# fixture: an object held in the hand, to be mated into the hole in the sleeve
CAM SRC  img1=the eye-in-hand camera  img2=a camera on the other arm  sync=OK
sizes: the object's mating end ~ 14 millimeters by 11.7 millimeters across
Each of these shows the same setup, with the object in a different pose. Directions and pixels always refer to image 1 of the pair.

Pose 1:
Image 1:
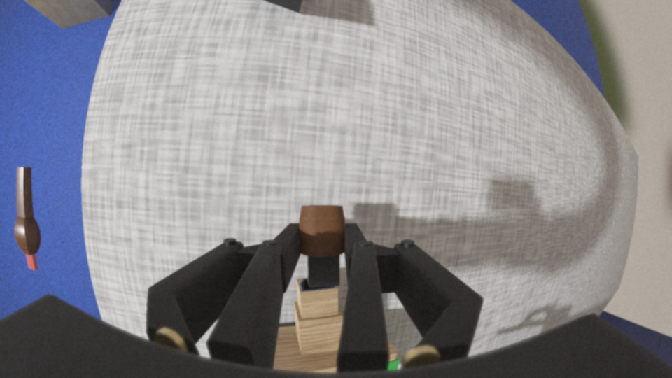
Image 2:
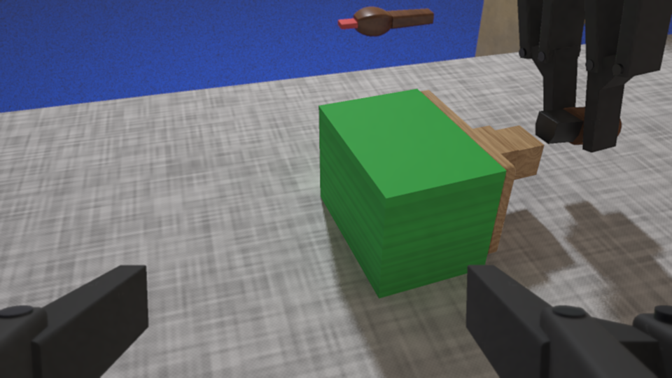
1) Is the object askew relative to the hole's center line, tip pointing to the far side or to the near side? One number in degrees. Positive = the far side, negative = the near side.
-7
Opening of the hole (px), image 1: (316, 283)
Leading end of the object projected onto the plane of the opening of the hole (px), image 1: (322, 293)
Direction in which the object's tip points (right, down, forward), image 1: [0.00, 1.00, -0.04]
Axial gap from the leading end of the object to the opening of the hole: 5.6 mm

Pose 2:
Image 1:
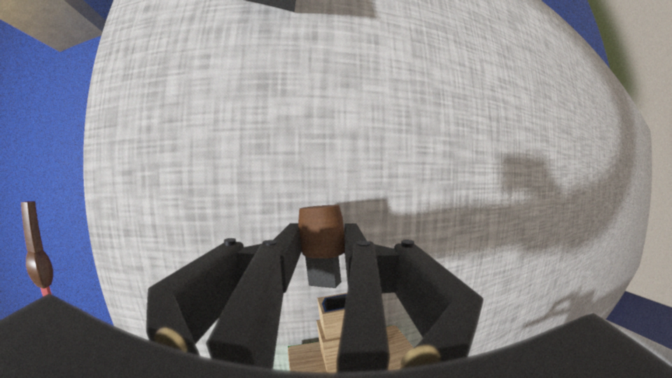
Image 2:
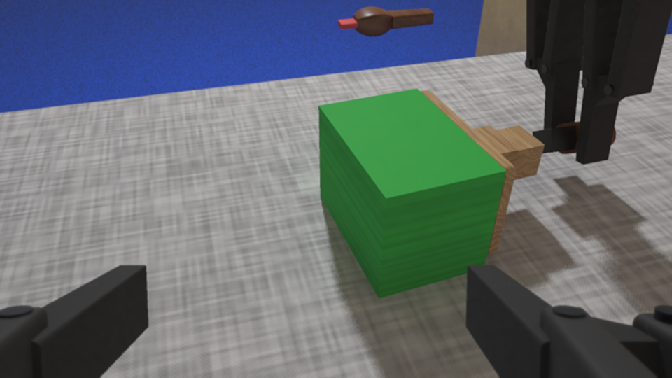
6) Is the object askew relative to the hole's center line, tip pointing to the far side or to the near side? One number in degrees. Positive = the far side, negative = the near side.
-5
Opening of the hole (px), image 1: (338, 302)
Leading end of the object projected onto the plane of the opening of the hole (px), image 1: (329, 303)
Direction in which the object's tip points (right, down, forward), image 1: [0.10, 1.00, 0.01]
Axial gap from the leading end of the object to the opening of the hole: 12.0 mm

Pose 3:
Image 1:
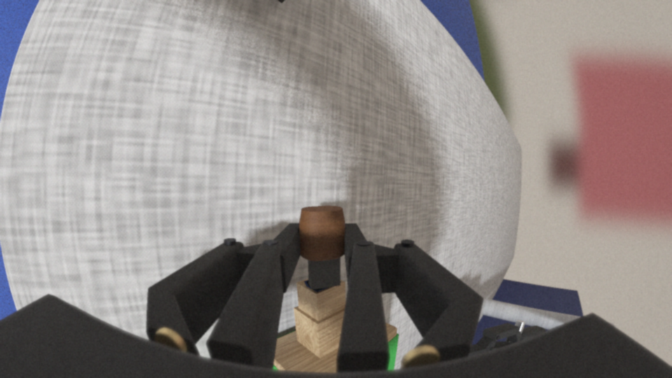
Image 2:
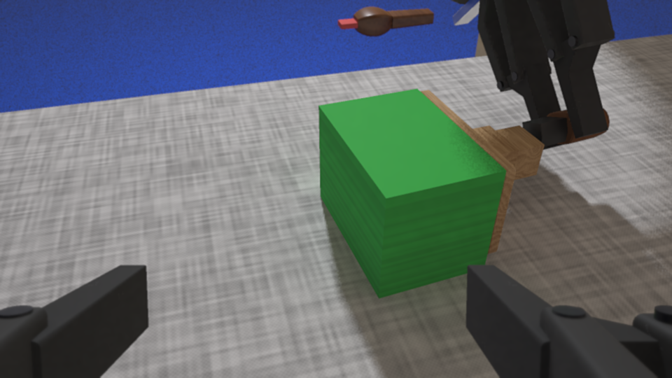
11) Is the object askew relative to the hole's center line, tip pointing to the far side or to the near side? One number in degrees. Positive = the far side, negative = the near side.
1
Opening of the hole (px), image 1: (320, 282)
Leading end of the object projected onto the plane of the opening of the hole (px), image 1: (323, 288)
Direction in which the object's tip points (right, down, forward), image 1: [0.00, 0.99, 0.11]
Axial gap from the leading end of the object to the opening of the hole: 3.2 mm

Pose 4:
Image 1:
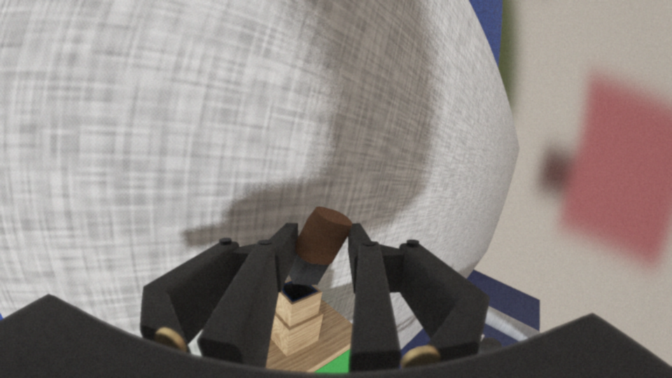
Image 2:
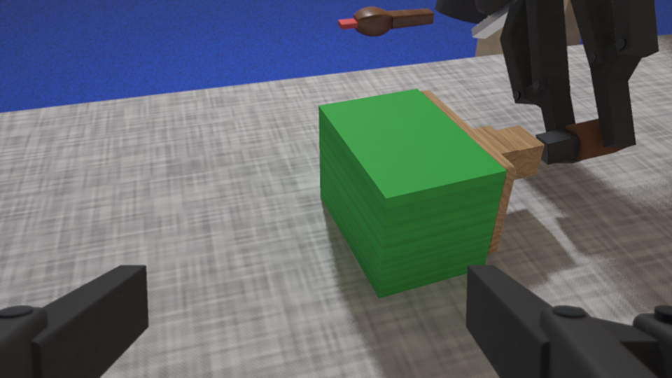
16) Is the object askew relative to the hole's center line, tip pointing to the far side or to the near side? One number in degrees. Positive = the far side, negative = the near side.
0
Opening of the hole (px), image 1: (297, 289)
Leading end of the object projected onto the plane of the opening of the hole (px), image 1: (299, 287)
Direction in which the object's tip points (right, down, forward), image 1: [-0.45, 0.86, 0.23]
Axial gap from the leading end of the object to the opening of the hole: 6.8 mm
